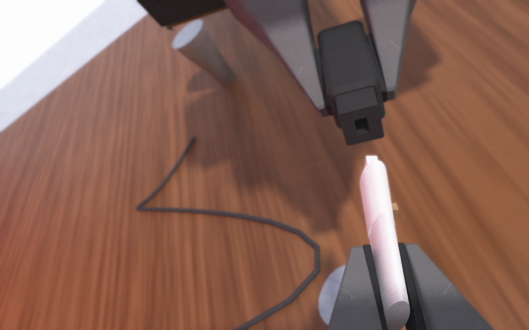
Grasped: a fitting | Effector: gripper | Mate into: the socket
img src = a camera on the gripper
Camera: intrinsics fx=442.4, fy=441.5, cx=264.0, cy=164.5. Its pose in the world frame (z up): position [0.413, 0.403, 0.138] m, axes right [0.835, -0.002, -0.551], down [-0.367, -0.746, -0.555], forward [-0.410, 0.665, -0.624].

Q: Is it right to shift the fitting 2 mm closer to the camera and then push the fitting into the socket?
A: Not yet. Tilt the fitting's rear end 3° right and 4° farther from the camera, pivoting on its leading end. Twist it 15° counterclockwise, as seen from its rear end. Then make that move, and push it straight in.
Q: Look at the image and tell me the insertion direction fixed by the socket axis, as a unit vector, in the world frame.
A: [0.00, 1.00, 0.05]
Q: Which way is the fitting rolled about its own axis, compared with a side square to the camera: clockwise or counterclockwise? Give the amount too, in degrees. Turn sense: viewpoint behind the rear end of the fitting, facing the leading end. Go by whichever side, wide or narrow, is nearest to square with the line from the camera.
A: Clockwise, 13°
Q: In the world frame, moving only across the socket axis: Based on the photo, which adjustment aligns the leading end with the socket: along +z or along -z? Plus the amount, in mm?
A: +z, 2 mm
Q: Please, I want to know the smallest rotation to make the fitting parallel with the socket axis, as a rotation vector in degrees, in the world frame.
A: [5, 0, 2]
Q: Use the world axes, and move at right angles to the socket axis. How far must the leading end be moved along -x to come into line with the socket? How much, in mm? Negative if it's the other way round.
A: -1
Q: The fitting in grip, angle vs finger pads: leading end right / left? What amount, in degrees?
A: Right, 4°
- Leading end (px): (370, 162)
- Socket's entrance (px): (361, 126)
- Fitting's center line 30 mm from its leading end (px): (392, 300)
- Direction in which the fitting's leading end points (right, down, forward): [0.04, -0.74, 0.68]
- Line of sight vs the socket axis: 47°
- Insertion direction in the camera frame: [-0.03, -0.77, 0.64]
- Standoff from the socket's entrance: 9 mm
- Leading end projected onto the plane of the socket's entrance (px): (363, 131)
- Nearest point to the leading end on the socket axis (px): (369, 157)
